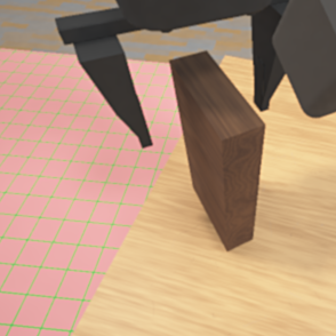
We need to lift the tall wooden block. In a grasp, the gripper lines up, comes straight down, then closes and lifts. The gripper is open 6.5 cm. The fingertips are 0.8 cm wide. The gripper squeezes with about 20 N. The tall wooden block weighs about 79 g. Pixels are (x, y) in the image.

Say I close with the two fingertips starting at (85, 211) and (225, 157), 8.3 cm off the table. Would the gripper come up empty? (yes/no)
yes
